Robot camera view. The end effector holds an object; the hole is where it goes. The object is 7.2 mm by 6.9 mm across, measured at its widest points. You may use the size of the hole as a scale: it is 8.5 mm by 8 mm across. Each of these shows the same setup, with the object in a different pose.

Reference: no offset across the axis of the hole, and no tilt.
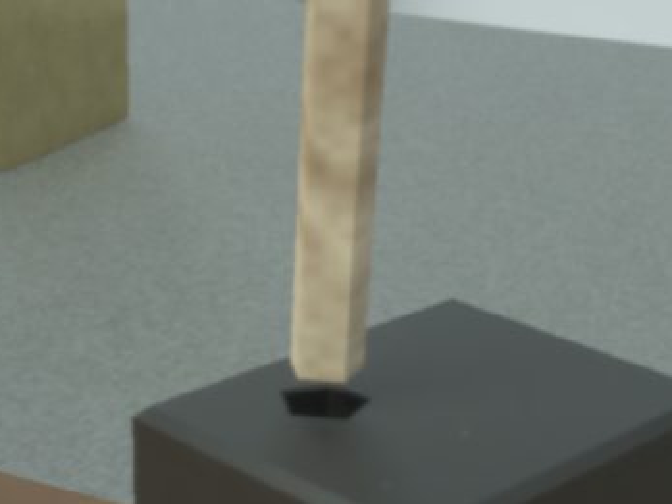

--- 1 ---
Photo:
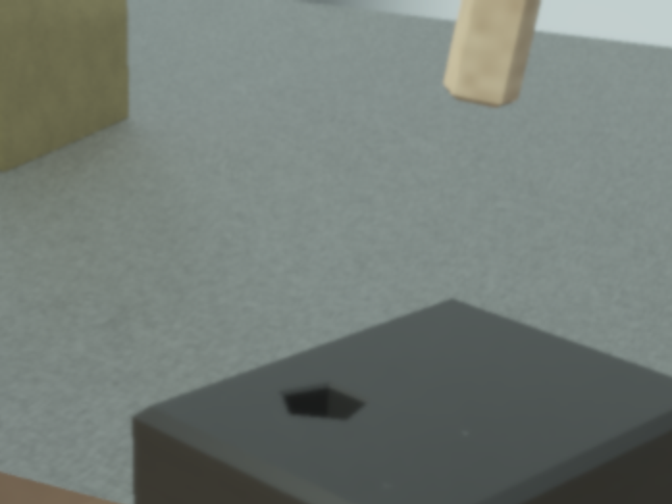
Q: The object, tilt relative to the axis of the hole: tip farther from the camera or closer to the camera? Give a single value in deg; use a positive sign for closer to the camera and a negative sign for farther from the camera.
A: 1.8

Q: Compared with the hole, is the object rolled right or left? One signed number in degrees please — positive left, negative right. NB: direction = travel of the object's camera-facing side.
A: 2.0

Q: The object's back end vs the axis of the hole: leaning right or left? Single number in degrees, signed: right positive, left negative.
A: 7.0

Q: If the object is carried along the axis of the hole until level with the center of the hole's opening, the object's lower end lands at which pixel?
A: x=449, y=368

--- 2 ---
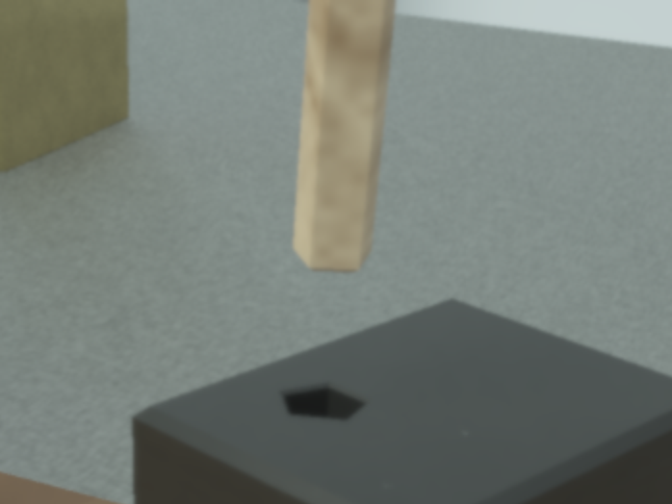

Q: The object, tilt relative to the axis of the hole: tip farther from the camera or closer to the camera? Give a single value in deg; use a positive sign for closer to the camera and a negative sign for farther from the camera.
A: -4.9

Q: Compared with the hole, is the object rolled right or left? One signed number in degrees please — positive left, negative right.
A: -10.2

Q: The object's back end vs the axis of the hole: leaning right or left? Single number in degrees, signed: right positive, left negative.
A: 1.3

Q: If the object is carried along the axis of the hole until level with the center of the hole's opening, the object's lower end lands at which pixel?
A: x=323, y=413

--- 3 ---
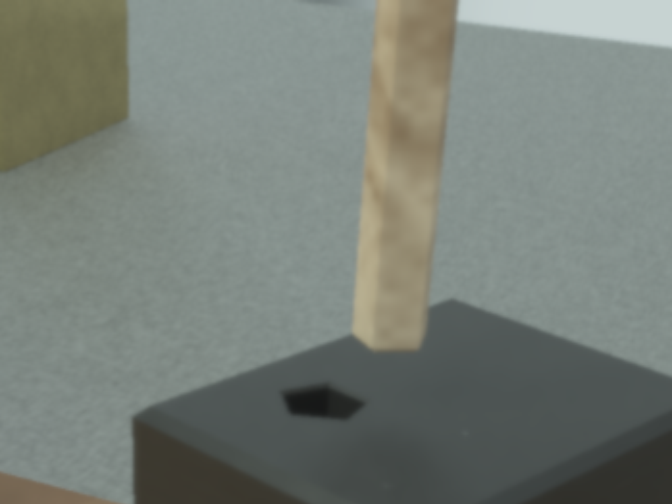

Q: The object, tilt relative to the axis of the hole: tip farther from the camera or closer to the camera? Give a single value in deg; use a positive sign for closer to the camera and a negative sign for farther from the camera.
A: 0.5

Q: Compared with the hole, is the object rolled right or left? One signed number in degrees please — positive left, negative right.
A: -13.7

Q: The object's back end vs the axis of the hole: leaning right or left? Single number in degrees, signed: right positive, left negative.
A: 0.3

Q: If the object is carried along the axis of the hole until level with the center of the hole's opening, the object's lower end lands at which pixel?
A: x=385, y=400

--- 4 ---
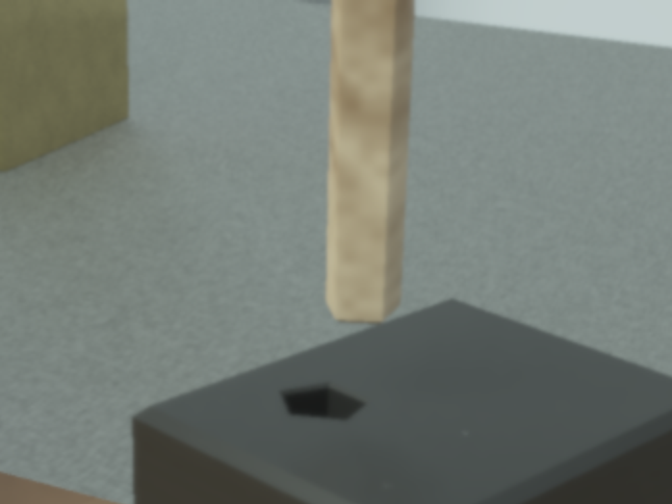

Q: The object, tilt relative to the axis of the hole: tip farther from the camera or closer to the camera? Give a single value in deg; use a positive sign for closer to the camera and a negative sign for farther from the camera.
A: -2.8

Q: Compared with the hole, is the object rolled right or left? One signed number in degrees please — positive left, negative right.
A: -0.8

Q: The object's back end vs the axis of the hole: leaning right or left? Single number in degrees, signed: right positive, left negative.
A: -2.1

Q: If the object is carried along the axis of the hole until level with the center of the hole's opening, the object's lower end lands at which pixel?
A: x=356, y=396

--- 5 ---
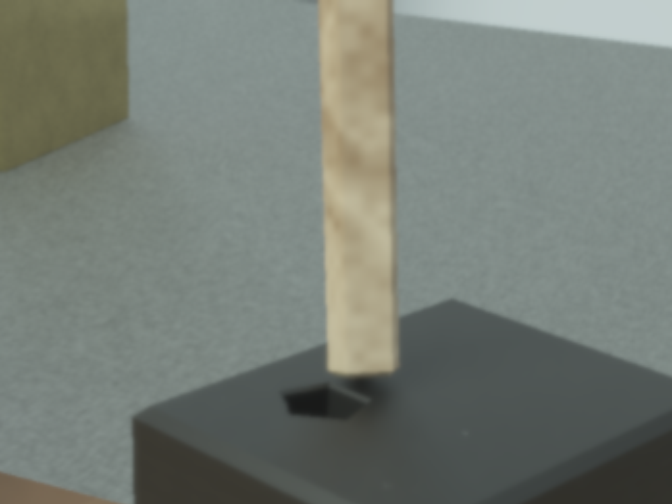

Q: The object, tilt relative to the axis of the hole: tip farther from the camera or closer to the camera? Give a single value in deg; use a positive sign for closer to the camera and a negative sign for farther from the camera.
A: 17.3

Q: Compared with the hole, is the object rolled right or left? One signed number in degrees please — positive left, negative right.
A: -14.7

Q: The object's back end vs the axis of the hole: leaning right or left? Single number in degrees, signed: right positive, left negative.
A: -5.3

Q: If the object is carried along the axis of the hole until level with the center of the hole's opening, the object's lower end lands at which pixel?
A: x=364, y=384

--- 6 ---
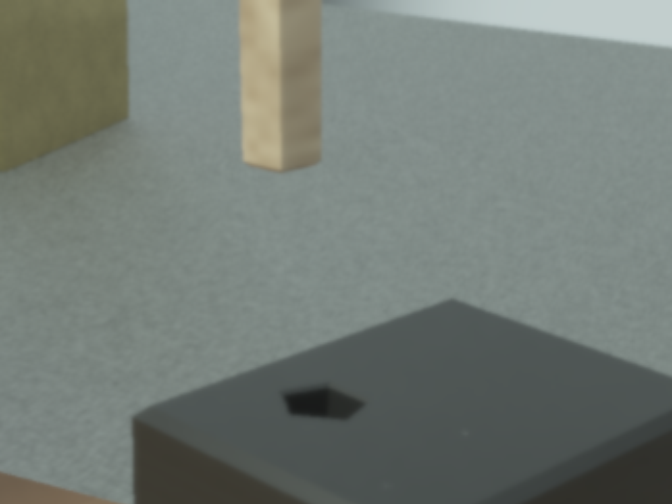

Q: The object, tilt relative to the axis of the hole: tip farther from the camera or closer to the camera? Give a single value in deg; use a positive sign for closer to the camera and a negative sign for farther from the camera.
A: -2.2

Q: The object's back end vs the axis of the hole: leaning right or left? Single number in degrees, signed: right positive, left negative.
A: -2.8

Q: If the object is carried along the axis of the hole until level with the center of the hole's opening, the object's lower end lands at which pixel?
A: x=274, y=381

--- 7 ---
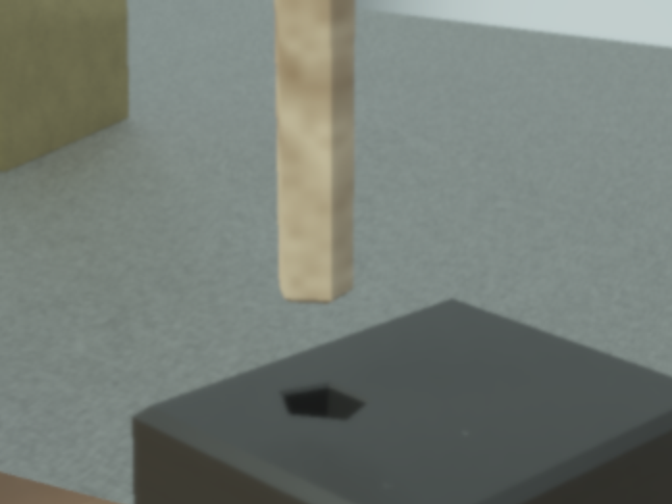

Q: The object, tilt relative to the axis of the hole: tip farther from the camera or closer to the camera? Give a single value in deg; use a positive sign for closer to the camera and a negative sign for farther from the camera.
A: 4.2

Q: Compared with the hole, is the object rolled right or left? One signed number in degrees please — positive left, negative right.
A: 3.0

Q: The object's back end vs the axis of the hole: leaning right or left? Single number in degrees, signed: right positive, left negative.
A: -3.4

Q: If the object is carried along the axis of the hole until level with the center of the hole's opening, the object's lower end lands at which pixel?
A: x=308, y=395
